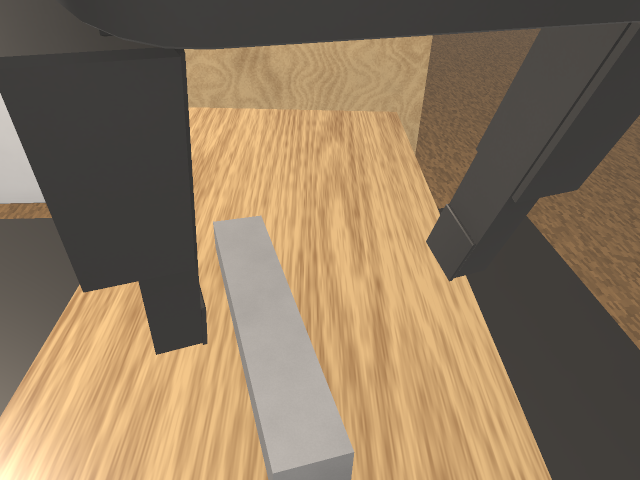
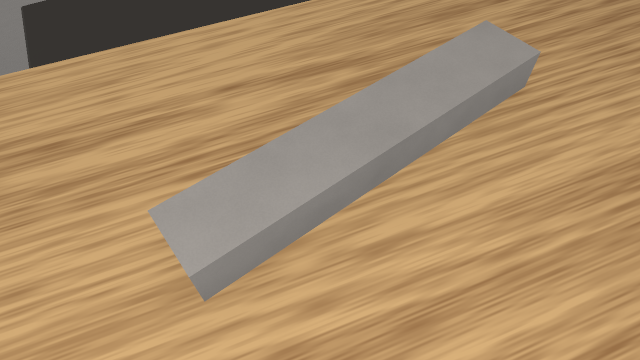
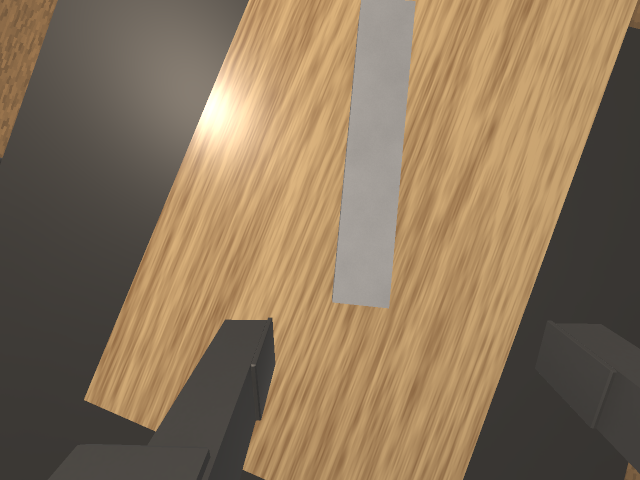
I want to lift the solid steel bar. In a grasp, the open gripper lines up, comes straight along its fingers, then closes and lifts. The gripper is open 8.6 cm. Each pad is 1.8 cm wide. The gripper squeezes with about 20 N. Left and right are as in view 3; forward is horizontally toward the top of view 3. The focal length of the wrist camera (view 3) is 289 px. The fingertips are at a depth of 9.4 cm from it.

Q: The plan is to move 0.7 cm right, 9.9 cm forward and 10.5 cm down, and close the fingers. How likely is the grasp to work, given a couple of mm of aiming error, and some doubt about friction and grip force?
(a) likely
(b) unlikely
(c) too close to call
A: c
